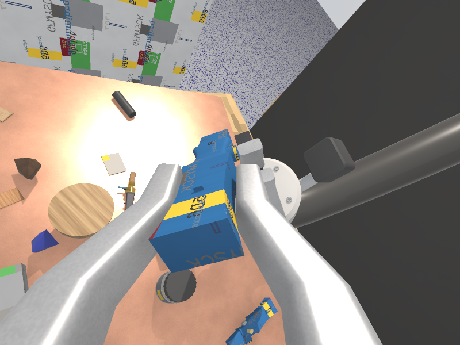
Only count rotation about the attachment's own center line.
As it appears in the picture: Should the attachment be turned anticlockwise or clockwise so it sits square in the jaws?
Clockwise
